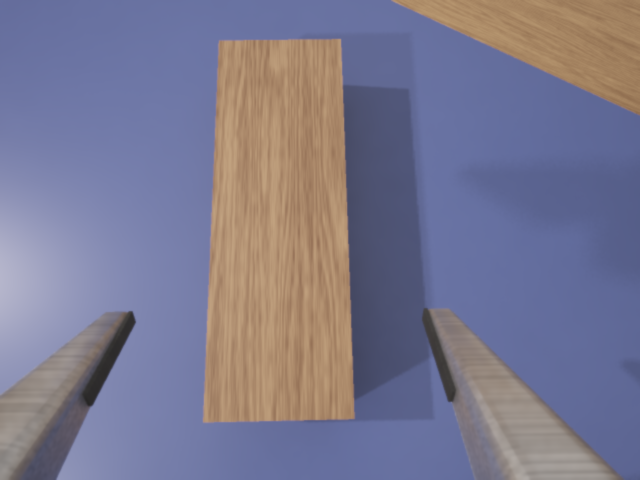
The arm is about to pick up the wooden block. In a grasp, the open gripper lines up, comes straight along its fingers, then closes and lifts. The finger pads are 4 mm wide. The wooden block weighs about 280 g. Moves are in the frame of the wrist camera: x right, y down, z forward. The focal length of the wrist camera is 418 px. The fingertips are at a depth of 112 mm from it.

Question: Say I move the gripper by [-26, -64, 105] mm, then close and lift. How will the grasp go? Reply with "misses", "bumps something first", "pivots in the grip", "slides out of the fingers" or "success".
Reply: bumps something first

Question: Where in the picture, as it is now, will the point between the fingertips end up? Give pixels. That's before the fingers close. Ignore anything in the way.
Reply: [249, 154]
